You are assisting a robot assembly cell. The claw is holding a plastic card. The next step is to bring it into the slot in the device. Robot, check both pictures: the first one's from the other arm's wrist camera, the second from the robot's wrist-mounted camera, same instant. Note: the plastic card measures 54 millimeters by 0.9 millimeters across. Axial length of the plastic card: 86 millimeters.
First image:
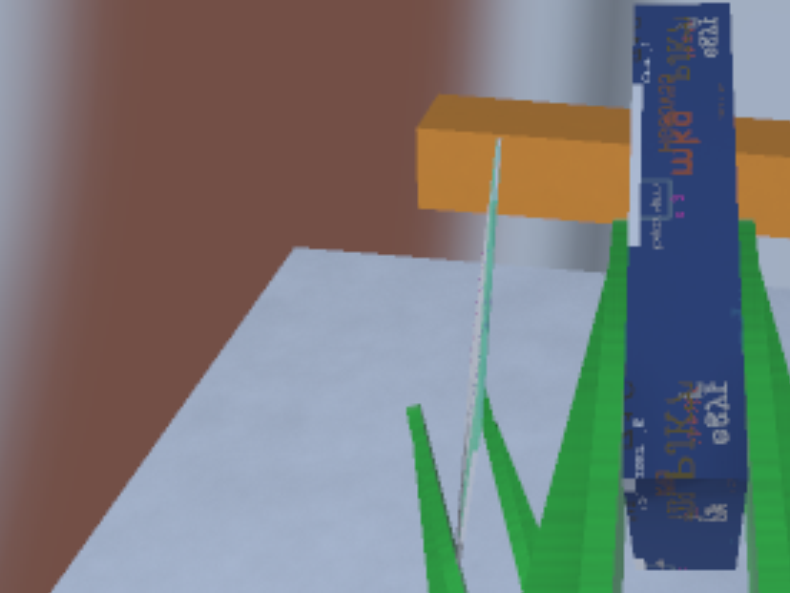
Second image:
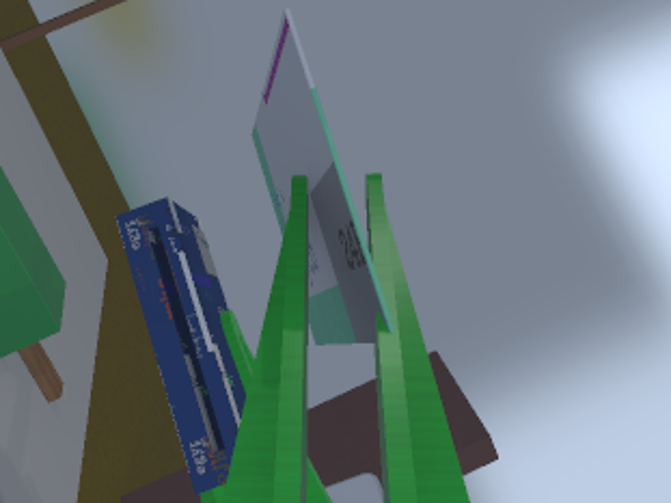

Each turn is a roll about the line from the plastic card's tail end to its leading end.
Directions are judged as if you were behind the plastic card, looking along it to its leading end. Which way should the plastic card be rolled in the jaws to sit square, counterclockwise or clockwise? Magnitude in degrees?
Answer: 17 degrees clockwise

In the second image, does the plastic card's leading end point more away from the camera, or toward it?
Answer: Away

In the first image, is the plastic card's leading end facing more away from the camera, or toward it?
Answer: Toward
